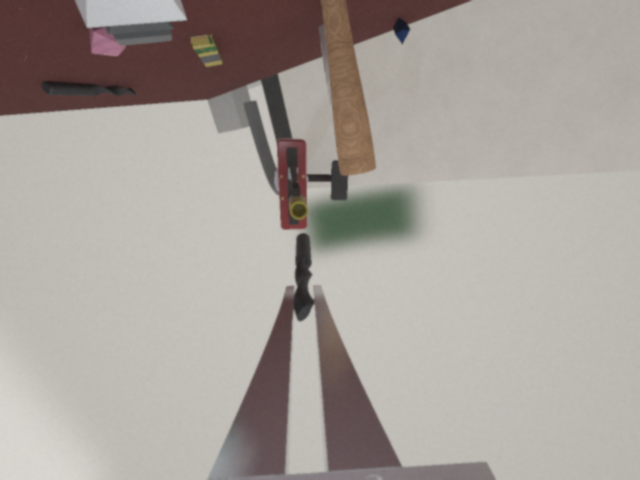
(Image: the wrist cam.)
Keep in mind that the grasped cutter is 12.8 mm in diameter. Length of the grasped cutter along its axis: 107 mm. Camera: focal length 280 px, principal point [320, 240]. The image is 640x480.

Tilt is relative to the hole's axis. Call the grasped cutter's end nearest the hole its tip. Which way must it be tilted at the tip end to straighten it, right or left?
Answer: left
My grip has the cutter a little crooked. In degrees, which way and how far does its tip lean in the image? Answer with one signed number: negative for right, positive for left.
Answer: -4.4°
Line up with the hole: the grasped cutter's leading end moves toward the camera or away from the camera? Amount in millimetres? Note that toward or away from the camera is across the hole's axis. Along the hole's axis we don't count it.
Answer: Toward, 9 mm
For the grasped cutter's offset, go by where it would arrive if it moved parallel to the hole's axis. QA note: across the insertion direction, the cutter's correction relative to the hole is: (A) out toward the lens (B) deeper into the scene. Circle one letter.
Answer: A
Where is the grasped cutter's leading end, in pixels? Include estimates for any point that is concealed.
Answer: [303, 238]
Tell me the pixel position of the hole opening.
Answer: [299, 210]
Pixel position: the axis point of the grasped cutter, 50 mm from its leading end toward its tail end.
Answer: [303, 265]
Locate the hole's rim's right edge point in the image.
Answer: [305, 209]
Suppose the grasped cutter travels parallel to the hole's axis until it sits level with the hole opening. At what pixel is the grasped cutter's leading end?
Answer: [298, 219]
